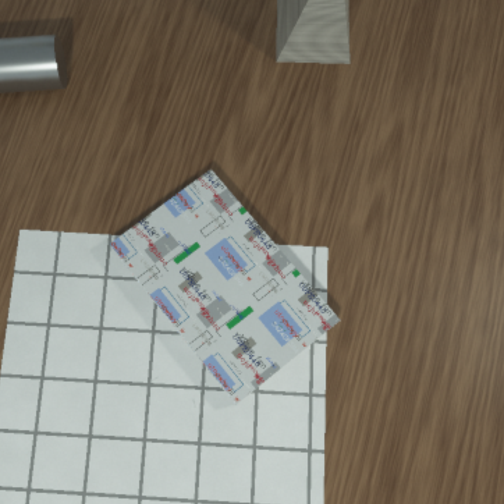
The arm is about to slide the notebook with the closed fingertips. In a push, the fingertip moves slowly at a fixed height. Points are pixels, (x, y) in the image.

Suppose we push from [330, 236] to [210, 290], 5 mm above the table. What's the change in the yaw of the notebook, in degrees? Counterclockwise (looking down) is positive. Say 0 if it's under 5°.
0
